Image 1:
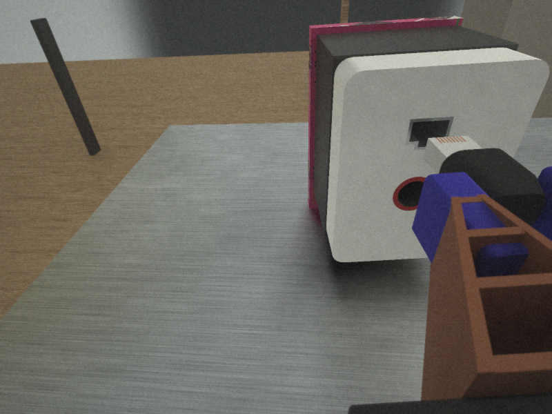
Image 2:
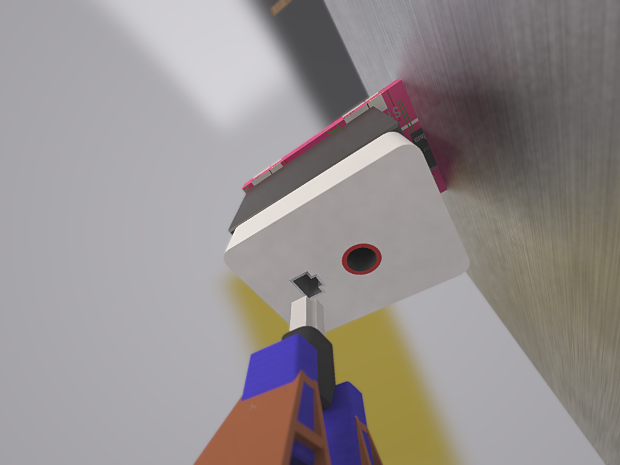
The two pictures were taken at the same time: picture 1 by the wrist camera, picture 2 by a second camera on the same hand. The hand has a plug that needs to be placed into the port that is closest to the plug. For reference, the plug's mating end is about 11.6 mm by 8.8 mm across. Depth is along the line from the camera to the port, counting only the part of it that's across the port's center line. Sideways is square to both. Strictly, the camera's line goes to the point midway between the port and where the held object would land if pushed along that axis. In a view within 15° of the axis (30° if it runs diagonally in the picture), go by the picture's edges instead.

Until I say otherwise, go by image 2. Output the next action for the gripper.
It's lined up and straight, so guide it straight in.
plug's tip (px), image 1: (444, 146)
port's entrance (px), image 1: (429, 131)
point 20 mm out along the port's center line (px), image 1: (457, 159)
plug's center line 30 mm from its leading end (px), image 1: (501, 204)
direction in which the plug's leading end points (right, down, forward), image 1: [-0.02, -0.60, 0.80]
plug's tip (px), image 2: (307, 307)
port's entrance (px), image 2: (307, 286)
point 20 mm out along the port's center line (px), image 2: (307, 326)
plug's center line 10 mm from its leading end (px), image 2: (307, 329)
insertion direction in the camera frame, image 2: [0.00, -0.53, 0.85]
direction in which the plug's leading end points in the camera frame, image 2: [0.00, -0.53, 0.85]
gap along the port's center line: 12 mm
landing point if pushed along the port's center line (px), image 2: (307, 286)
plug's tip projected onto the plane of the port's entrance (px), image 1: (429, 131)
